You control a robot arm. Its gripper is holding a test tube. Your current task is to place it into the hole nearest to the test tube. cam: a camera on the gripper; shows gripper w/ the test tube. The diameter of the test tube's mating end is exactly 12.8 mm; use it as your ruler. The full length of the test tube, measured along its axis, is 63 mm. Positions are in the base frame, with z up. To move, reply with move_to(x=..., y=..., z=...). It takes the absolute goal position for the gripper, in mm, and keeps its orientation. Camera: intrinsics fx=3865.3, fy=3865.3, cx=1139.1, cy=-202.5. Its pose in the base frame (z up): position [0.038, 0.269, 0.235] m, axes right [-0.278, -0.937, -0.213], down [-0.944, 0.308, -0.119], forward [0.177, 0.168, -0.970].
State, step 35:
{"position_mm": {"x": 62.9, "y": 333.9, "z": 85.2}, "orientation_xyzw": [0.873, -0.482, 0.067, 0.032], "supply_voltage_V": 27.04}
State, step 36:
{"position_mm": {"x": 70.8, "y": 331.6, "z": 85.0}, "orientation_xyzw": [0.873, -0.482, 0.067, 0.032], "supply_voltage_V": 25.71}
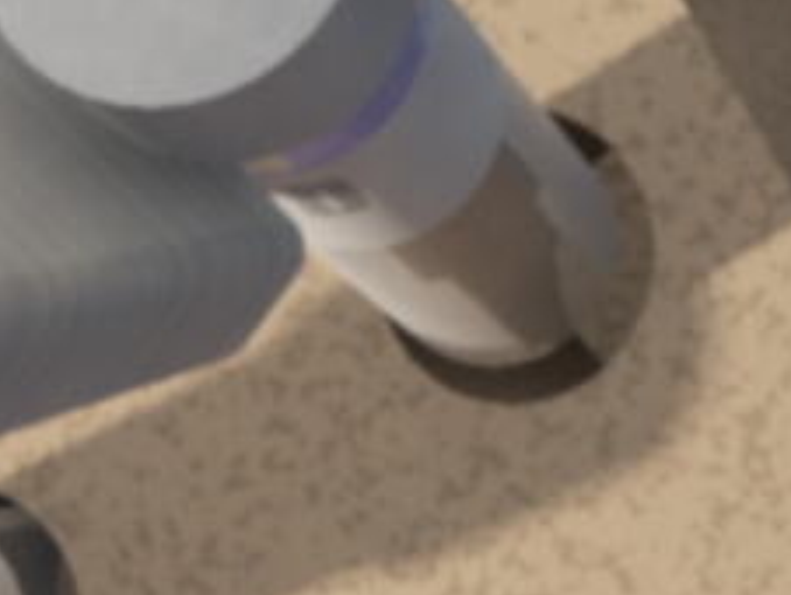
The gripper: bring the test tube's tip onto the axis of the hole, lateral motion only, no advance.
move_to(x=70.6, y=331.8, z=85.0)
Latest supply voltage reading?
25.71 V
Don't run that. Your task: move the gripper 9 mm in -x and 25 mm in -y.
move_to(x=61.8, y=306.6, z=85.0)
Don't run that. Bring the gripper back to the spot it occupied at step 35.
move_to(x=62.9, y=333.9, z=85.2)
